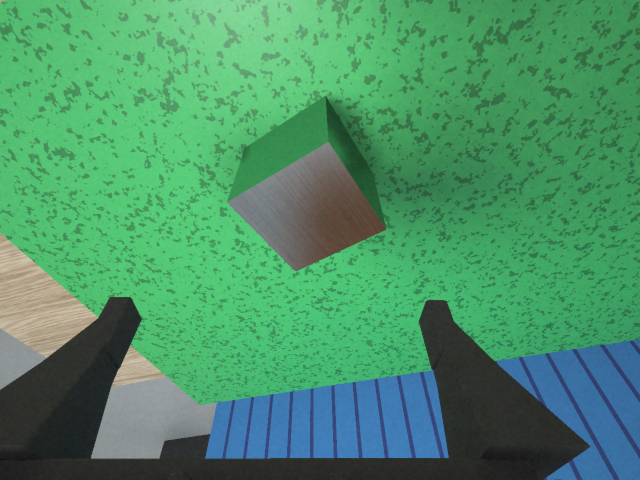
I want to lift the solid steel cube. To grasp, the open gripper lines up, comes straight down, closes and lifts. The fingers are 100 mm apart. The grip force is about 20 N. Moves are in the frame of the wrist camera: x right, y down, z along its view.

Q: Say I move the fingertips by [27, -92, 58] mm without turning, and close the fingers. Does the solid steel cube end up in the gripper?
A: No.

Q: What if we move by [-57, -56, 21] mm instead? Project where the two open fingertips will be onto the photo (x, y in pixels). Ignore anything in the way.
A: [25, 160] and [271, 165]

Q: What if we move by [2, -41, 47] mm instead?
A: [192, 203] and [398, 207]

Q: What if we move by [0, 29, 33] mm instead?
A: [176, 359] and [400, 361]

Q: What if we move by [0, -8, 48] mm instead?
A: [189, 272] and [393, 274]

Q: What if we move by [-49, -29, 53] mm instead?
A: [94, 229] and [294, 232]

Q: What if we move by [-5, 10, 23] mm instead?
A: [153, 321] and [393, 323]

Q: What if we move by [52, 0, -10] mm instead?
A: [283, 314] and [589, 317]
